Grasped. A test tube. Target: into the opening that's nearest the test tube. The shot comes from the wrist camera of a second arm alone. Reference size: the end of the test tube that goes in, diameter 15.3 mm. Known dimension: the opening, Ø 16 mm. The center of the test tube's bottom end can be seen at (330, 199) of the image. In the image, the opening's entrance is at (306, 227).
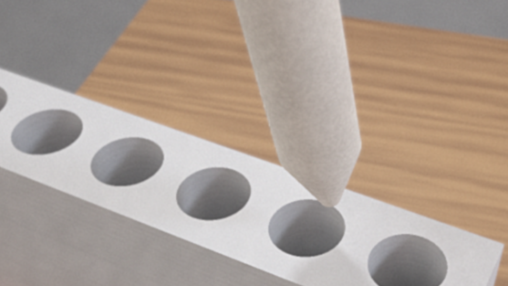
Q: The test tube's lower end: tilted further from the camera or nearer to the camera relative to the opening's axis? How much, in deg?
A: 0 degrees

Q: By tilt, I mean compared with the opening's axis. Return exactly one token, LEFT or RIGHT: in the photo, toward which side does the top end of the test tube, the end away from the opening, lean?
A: LEFT

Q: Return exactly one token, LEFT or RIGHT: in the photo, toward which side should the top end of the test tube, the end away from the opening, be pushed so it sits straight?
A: RIGHT

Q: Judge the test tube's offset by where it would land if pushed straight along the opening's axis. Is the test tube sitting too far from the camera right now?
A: No

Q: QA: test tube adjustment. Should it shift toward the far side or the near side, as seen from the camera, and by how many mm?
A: Far side, 1.7 mm

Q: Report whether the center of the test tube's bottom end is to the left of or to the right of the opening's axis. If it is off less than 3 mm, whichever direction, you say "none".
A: right

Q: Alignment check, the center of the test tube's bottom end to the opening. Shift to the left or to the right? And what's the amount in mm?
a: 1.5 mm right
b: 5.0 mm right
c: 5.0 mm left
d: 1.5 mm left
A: c
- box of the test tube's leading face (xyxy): [321, 192, 340, 207]
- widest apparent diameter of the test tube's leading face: 19 px
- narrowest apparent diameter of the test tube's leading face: 14 px
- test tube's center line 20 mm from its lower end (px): (313, 122)
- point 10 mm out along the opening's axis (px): (304, 193)
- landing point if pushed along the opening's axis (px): (331, 232)
